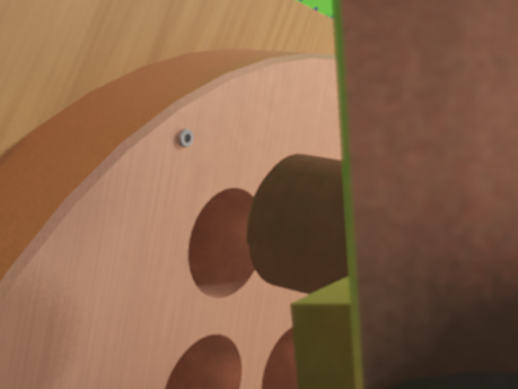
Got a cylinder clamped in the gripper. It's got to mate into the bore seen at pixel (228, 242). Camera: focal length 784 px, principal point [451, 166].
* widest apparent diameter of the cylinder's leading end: 114 px
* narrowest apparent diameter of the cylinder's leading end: 66 px
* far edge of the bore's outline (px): [262, 248]
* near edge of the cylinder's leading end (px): [249, 210]
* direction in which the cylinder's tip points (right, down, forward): [-0.91, -0.14, 0.40]
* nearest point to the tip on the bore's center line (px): [343, 265]
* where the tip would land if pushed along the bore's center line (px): [158, 196]

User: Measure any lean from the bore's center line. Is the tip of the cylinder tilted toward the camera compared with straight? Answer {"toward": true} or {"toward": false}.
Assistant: {"toward": true}

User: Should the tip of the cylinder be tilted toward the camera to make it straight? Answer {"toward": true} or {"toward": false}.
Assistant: {"toward": false}

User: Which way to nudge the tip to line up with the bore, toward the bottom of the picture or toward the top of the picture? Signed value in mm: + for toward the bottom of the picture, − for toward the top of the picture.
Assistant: 7.5

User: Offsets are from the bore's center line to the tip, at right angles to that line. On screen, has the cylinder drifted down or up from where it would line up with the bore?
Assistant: Up

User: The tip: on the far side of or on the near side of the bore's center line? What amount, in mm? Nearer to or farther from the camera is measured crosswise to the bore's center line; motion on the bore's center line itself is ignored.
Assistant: 25.9 mm to the near side

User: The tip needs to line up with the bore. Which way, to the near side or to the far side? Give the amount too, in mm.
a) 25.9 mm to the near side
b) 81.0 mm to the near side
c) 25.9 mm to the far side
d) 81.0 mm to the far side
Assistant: c

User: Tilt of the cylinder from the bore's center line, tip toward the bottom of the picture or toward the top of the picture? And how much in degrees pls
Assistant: 1.3 deg up

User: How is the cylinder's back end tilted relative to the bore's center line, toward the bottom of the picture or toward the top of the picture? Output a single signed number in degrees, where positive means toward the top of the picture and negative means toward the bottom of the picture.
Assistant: -1.3
